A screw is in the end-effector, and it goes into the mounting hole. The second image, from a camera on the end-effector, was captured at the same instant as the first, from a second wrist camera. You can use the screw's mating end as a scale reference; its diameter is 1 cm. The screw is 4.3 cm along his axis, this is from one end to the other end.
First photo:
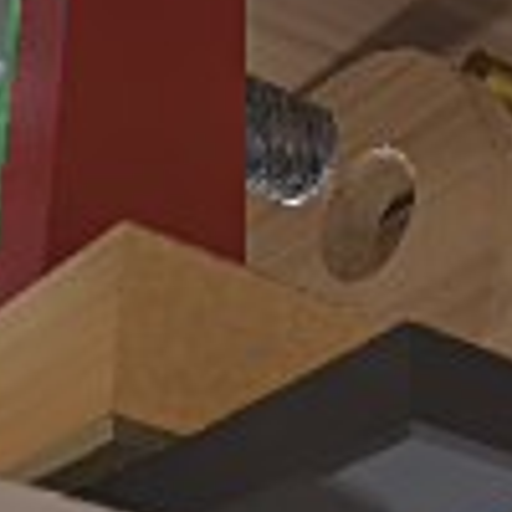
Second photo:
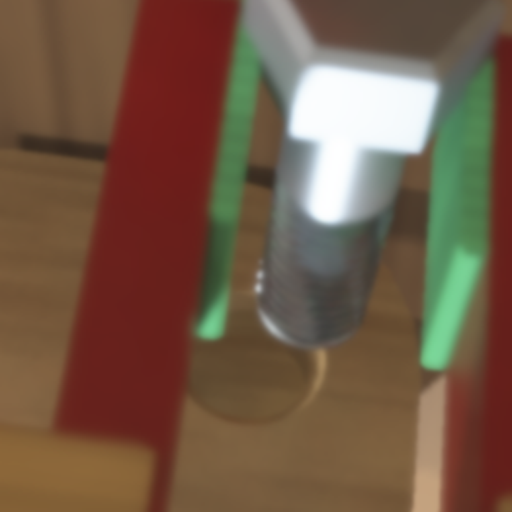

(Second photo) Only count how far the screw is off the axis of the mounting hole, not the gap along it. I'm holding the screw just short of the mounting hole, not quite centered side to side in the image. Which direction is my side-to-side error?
Rightward.
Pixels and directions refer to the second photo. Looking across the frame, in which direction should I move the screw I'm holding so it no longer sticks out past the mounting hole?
To the left.
